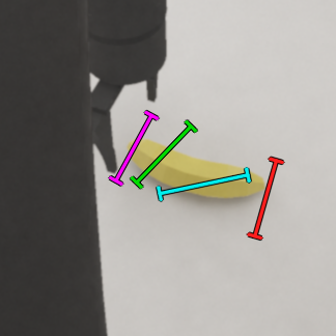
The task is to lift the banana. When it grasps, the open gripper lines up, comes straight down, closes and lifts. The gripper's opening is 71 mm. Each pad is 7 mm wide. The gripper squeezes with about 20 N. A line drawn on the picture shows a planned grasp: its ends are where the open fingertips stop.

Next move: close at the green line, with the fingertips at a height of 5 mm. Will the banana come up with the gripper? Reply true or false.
true
